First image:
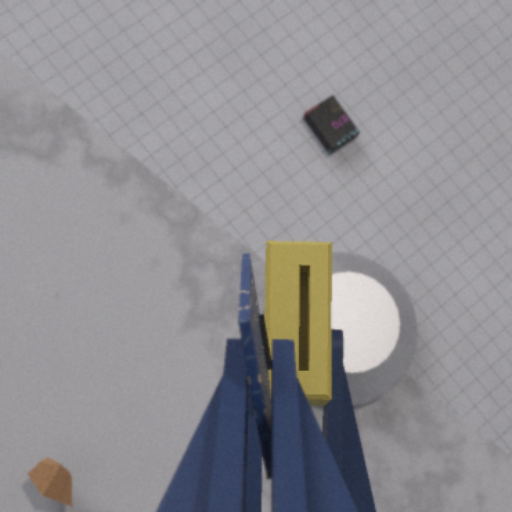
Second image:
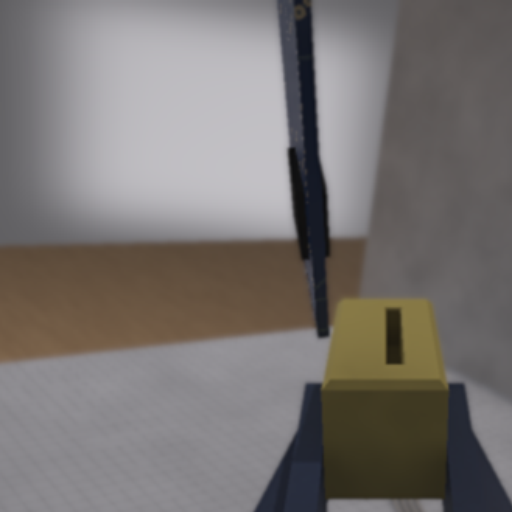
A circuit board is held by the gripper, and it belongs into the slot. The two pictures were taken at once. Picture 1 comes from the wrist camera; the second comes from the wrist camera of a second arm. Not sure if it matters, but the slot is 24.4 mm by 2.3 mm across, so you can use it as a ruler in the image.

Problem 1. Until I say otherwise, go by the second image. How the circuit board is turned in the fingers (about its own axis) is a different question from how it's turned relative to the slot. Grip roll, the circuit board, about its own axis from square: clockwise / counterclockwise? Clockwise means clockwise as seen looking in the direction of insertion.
Counterclockwise
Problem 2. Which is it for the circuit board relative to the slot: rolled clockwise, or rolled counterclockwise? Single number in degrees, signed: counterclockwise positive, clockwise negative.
11
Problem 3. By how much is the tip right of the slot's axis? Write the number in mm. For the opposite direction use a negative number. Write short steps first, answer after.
Tip at [312, 278], slot at [394, 333]
Gap along the axis ≈ 7.6 mm
Pushed straight in, it lands at [314, 332]
Its miss has a component of 80.1 px left
Scale that way ≈ 7.18 px/mm
Offset = 80.1 / 7.18 = 11.2 mm
Answer: -11.2
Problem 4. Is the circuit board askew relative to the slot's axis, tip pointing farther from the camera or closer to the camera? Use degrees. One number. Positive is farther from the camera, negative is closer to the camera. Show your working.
If it were straight, the circuit board would be seen about 75° from end-on
It's seen about 50° from end-on
Its tail end leans 75 - 50 = 25° closer to the camera, so its tip points farther from the camera
Answer: 25
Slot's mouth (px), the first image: [304, 317]
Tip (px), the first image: [255, 307]
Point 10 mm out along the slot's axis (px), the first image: [307, 307]
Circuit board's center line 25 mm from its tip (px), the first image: [256, 337]
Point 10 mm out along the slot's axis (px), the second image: [394, 262]
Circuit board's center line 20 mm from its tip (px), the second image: [302, 145]
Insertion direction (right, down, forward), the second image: [0.00, 0.91, 0.43]
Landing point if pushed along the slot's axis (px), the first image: [255, 315]
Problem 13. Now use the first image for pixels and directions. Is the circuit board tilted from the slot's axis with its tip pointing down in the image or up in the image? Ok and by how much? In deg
26° up
